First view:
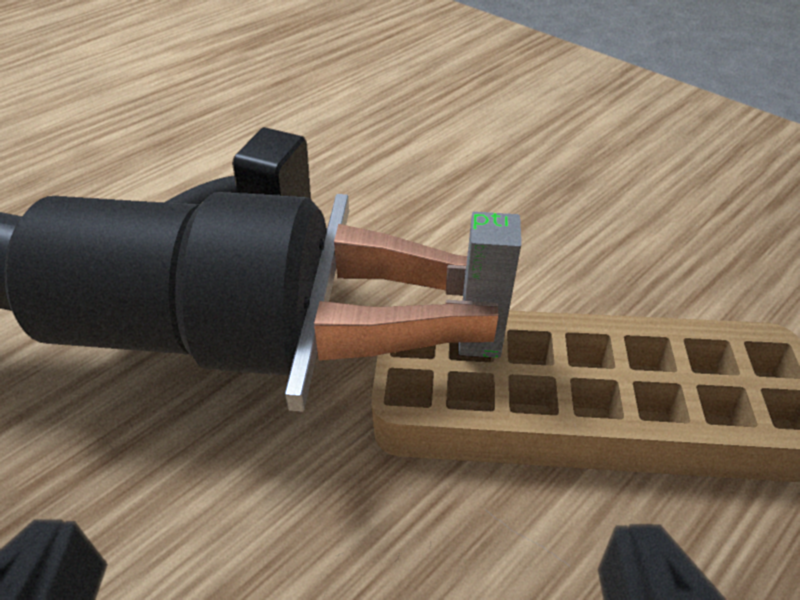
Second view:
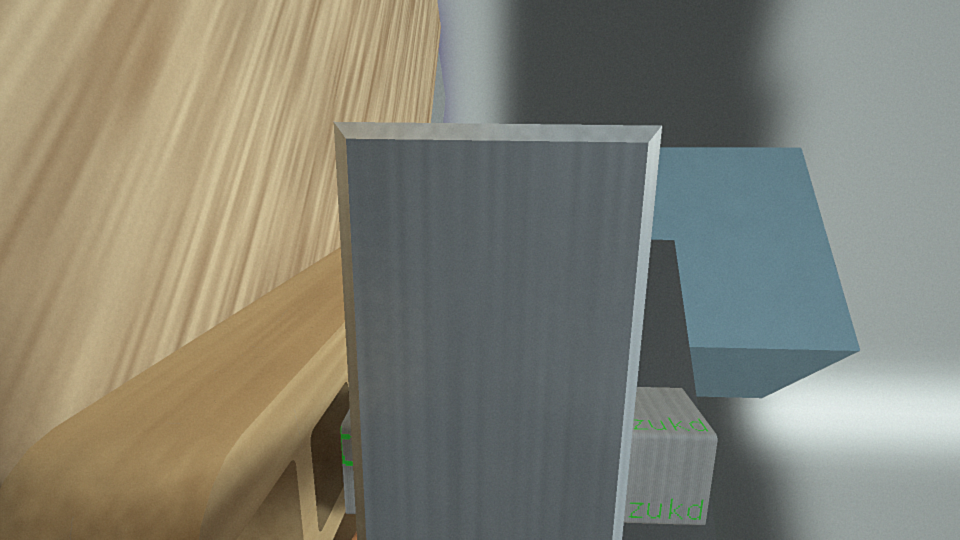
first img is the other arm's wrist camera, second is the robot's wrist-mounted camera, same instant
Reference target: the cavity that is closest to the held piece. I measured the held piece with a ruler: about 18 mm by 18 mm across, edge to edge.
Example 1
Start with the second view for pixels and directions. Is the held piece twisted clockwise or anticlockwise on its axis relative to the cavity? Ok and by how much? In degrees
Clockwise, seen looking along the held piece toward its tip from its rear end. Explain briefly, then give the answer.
Across its tip, its midline runs from (354, 400) to (358, 483)
Matched to the cavity, that would run from (354, 400) to (358, 483)
So it's rolled about 0°
Answer: 0°

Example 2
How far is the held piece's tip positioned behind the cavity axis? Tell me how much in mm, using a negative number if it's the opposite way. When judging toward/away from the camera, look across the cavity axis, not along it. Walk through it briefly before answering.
The second view: tip at (356, 442), cavity at (334, 451)
The first view: tip at (480, 340), cavity at (471, 344)
Let g be the gap along the axis, d the offset away from the second view's camera, and s the offset downward in the second view
s ≈ -1.7 mm
In the second view it looks 3.9 mm out along the axis: 0.95 g + 0.31 d = 3.9
In the first view it looks 3.5 mm across the axis (right is positive): 0.85 d - 0.52 s = 3.5
Solving: g = 3.1 mm, d = 3.1 mm
Answer: 3.1

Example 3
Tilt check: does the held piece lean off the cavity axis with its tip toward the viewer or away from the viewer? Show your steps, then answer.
Tip at (356, 442)
50 mm back along its center line: (620, 450)
If it were straight, that would be at (622, 452)
The difference has a component of 1.9 px away from the viewer
At about 1.1 px/mm, that's 1.9 / 1.1 = 1.7 mm
Its rear end leans asin(1.7 / 50) = 2° that way, so its tip points toward the viewer
Answer: toward
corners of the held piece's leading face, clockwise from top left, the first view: (459, 323), (500, 326), (501, 357), (458, 354)
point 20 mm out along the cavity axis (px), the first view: (474, 312)
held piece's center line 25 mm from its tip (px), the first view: (485, 300)
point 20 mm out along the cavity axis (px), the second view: (442, 455)
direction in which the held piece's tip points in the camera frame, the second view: [-1.00, -0.02, 0.03]
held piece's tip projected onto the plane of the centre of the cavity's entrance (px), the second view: (340, 442)
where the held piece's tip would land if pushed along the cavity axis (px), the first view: (479, 344)
